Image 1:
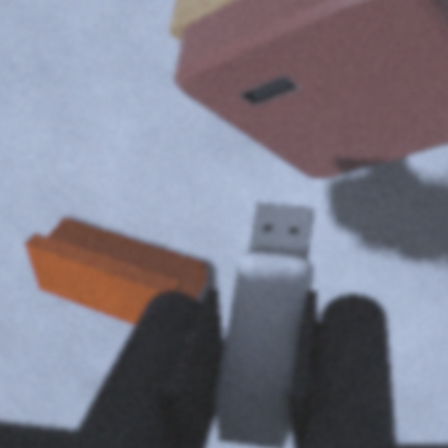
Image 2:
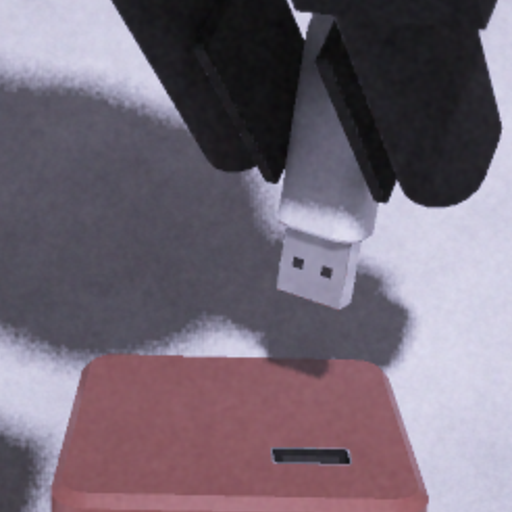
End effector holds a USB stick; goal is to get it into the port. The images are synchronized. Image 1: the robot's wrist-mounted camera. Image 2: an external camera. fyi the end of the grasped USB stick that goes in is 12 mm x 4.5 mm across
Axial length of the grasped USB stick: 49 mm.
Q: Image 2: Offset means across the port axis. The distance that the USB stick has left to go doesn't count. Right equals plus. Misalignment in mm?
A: -1 mm
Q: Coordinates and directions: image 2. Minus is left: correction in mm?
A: 1 mm
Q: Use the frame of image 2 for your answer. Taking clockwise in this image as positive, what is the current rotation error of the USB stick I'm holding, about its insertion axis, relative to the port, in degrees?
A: +31.6°
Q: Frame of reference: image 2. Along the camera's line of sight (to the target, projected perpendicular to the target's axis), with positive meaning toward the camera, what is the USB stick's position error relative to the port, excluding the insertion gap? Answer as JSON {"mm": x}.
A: {"mm": -8}
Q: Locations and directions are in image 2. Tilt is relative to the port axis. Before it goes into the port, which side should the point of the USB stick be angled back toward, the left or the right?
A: It should be angled back toward the right.
